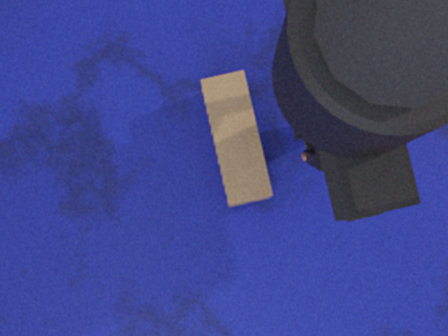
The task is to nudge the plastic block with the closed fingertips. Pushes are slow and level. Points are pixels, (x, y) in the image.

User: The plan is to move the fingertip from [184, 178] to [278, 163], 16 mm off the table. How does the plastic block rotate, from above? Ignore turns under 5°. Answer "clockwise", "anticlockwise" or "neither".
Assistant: anticlockwise
